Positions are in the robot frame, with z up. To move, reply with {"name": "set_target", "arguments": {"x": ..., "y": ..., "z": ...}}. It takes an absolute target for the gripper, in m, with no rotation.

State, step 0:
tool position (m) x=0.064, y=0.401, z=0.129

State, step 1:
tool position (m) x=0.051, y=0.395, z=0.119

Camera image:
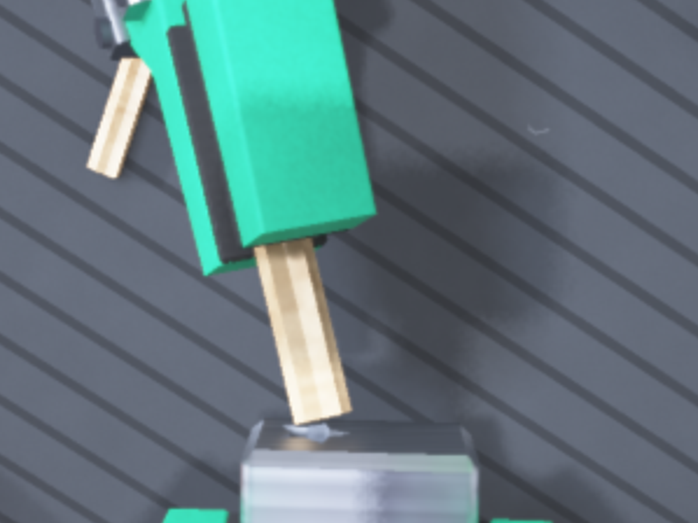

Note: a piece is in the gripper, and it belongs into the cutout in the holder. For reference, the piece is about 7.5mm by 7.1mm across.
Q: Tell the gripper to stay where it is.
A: {"name": "set_target", "arguments": {"x": 0.051, "y": 0.395, "z": 0.119}}
